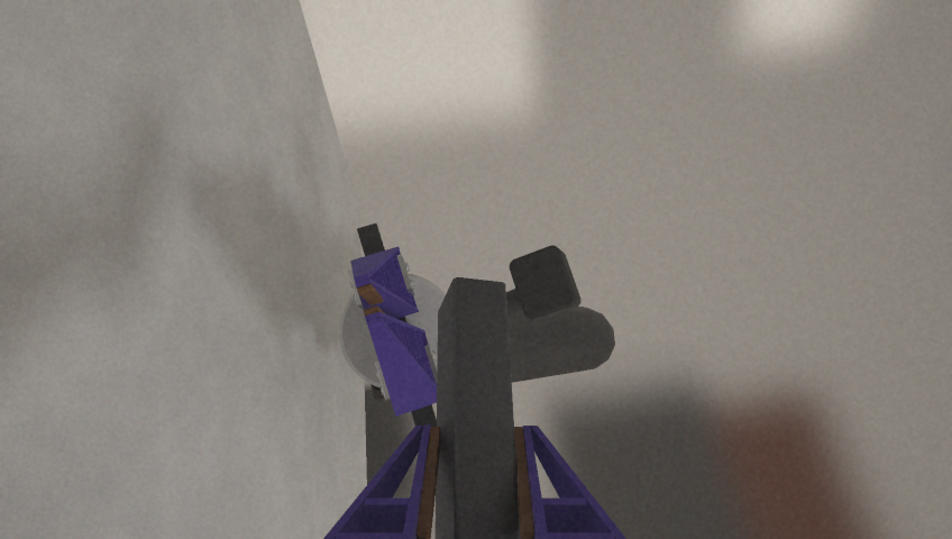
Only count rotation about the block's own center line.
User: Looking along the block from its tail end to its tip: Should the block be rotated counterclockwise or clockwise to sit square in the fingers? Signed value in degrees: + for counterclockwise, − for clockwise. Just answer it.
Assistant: 15
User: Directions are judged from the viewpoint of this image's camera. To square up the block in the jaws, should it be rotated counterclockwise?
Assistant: Yes
